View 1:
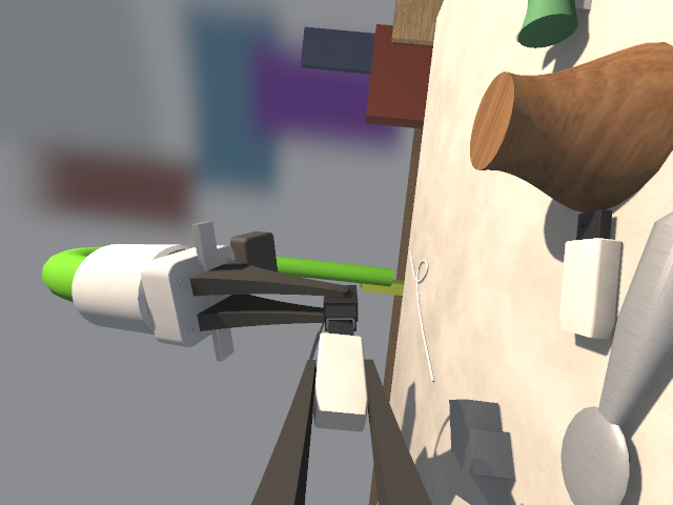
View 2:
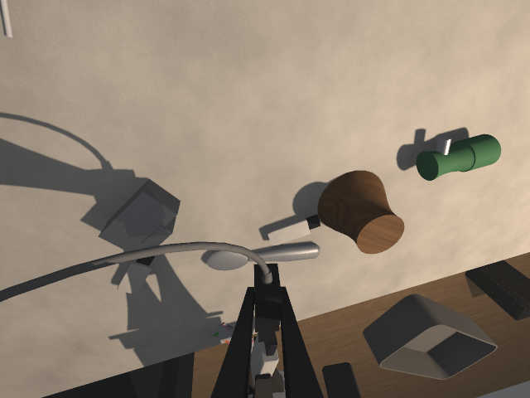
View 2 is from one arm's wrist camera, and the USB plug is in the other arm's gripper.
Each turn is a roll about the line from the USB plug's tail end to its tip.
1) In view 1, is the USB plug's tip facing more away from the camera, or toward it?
away
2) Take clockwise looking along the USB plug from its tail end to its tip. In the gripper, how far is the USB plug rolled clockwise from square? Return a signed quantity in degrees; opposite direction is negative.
7
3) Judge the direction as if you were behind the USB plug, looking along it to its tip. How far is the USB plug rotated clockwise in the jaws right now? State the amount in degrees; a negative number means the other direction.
7
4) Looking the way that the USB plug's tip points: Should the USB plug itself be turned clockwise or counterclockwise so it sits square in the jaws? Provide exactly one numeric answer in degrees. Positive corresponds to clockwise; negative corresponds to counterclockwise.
-7
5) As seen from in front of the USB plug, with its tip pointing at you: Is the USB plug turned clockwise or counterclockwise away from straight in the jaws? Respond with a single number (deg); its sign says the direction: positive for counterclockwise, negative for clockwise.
7
